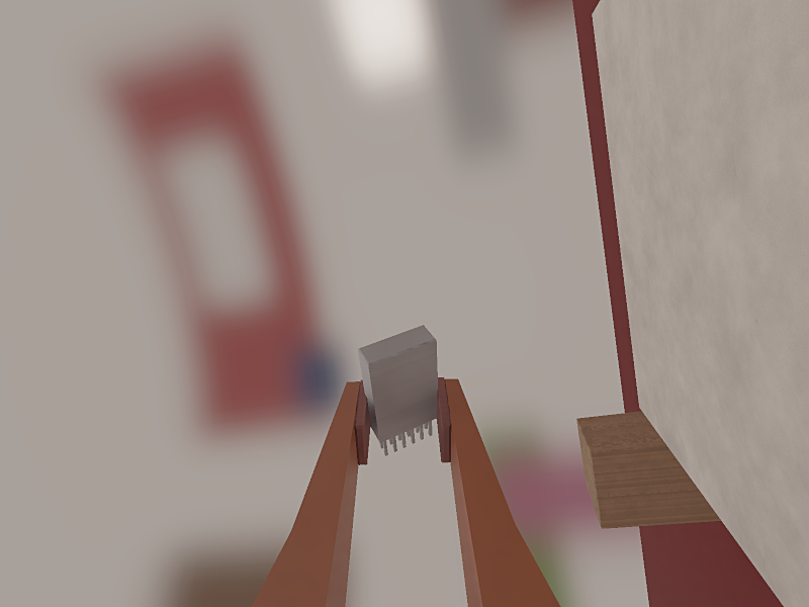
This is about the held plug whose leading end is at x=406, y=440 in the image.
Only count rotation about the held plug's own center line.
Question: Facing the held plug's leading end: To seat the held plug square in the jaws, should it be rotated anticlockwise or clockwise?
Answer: Anticlockwise
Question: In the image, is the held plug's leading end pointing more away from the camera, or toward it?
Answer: Away
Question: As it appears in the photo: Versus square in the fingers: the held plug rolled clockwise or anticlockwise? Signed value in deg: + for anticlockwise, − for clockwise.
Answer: 25
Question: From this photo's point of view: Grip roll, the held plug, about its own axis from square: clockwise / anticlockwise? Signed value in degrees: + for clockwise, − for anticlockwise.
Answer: -25
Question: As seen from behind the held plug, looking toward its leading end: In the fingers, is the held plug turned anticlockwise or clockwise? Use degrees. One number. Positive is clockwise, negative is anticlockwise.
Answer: -25
